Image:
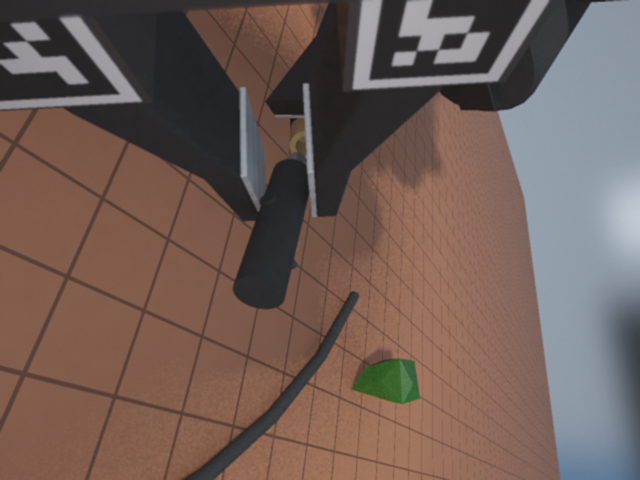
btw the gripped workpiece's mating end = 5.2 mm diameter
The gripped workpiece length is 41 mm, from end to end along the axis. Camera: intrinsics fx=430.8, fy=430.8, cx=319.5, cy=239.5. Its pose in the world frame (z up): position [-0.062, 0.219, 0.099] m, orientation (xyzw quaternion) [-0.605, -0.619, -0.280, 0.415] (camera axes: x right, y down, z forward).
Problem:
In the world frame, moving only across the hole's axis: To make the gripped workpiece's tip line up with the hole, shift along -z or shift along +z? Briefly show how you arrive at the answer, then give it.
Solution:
Move right ≈ 2.6 mm, along [0.05, 0.54, 0.84]
Move to the far side ≈ -0.1 mm, along [0.57, 0.67, -0.47]
z: 2.6 × 0.84 + -0.1 × -0.47 = 2.2 mm
=> +z
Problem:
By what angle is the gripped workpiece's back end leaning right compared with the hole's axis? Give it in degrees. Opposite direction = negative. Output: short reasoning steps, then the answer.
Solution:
Tip at x=296, y=160
30 mm back along its center line: x=271, y=249
If it were straight, that would be at x=297, y=249
The difference has a component of 26.3 px left
At about 5.12 px/mm, that's 26.3 / 5.12 = 5.1 mm
Its back end leans asin(5.1 / 30) = 10° that way, so its tip points right
=> -10
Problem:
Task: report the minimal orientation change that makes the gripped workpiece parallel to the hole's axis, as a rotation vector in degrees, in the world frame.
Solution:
[-6, -7, 4]
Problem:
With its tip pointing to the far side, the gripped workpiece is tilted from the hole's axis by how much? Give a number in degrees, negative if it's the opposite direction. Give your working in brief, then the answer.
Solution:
Tip at x=296, y=160
30 mm back along its center line: x=271, y=249
If it were straight, that would be at x=297, y=249
The difference has a component of 1.1 px to the far side
At about 3.54 px/mm, that's 1.1 / 3.54 = 0.3 mm
Its back end leans asin(0.3 / 30) = 1° that way, so its tip points to the near side
=> -1
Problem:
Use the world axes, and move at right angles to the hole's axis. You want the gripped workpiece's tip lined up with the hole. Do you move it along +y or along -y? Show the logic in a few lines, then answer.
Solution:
Move right ≈ 2.6 mm, along [0.05, 0.54, 0.84]
Move to the far side ≈ -0.1 mm, along [0.57, 0.67, -0.47]
y: 2.6 × 0.54 + -0.1 × 0.67 = 1.3 mm
=> +y
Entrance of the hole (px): x=307, y=146
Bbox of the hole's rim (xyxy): [295, 136, 318, 155]
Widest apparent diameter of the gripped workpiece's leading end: 21 px
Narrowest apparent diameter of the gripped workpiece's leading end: 17 px
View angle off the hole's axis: 33 degrees
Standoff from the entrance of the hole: 6.2 mm
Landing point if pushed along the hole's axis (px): x=296, y=146
